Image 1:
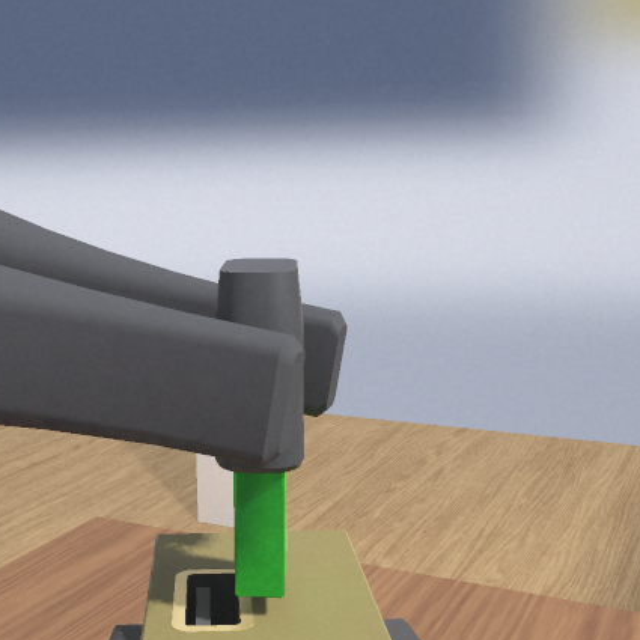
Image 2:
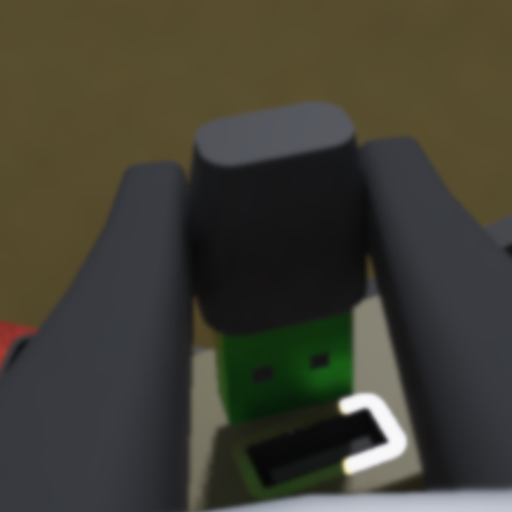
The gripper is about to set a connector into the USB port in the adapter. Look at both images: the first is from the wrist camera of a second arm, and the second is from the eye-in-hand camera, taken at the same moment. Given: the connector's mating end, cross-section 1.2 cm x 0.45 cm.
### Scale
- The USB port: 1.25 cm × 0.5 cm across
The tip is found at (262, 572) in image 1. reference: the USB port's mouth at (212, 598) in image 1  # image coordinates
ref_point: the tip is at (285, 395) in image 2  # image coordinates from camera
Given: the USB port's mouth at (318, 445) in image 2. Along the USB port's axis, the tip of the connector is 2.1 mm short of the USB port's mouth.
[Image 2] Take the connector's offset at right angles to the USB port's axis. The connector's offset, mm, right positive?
-2.6 mm
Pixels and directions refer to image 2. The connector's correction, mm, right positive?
2.6 mm
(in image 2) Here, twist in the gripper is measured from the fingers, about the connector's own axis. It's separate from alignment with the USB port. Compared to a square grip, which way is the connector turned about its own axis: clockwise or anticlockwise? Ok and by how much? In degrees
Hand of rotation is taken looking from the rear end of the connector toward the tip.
Anticlockwise, 13 degrees
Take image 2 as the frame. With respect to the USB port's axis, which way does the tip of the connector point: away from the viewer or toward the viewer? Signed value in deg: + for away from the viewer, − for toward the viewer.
-1
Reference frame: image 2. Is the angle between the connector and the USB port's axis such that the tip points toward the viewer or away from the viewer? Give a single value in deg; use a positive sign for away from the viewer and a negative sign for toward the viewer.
-1
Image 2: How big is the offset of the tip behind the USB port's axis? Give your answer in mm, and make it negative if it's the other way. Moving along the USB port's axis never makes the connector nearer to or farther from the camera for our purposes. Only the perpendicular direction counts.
4.2
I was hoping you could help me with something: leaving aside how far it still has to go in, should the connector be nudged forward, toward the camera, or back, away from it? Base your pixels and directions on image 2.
forward
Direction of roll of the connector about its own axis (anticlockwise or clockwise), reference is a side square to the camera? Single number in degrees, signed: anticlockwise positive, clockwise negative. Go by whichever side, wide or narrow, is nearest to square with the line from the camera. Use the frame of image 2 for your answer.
15
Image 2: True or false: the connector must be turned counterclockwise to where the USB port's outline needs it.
True
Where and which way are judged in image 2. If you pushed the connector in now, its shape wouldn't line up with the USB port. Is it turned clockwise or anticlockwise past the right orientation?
It's turned clockwise past it.
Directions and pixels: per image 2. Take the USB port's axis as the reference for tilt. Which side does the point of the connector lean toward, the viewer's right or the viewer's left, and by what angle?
The viewer's left, 2°
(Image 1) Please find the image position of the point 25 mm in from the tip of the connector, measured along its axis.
(260, 313)
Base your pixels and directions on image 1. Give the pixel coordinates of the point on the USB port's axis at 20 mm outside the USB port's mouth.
(206, 391)
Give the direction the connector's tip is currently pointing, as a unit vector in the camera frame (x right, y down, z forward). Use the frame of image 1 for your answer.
[0.02, 0.99, 0.17]
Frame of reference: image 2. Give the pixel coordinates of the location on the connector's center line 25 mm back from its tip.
(276, 177)
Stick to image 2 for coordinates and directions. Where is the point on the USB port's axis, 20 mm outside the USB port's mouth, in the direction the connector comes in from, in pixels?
(307, 280)
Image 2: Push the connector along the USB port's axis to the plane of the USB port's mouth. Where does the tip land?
(287, 410)
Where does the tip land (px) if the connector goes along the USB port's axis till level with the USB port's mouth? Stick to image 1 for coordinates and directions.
(262, 592)
